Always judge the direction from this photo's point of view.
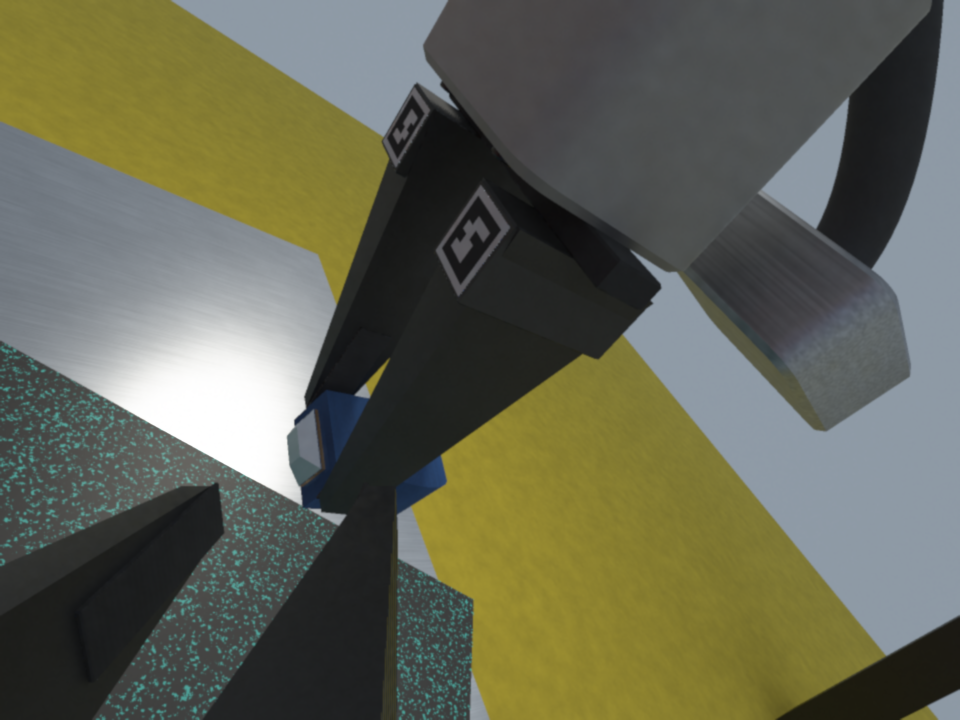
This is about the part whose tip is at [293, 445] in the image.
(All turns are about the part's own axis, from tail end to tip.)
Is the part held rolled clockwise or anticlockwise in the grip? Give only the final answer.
Clockwise
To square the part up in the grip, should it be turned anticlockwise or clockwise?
Anticlockwise
